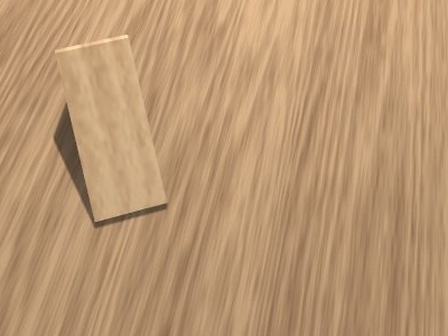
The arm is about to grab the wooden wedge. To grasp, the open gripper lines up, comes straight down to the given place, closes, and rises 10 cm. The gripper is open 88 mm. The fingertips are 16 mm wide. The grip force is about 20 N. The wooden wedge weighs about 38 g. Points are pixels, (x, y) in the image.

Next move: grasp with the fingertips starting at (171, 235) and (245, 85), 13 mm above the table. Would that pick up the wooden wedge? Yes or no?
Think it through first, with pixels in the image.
Way in: clear.
Between the pads: nothing. They close 18 mm to the side of it.
Answer: No
